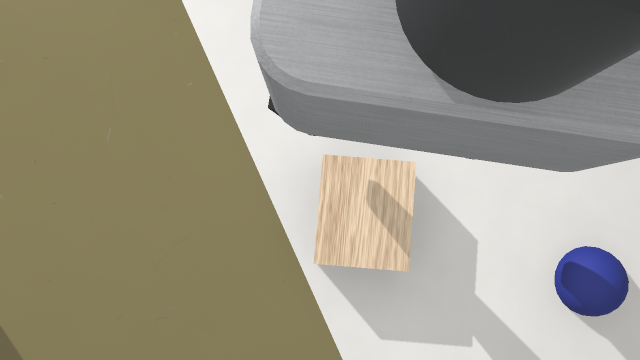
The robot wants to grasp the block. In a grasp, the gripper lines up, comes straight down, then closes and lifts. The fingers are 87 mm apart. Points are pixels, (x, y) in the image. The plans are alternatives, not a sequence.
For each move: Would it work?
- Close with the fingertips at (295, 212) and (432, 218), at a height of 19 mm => Yes.
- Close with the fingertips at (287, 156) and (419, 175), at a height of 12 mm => Yes.
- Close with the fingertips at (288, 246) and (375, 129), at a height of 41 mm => No.
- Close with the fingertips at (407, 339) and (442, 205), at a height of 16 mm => No.
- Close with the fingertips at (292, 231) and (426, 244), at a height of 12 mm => Yes.
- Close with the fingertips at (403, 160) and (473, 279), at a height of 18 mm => No.
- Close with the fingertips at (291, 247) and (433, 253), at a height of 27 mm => Yes.
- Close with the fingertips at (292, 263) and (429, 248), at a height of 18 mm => Yes.
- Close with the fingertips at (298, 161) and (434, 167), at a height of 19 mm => Yes.
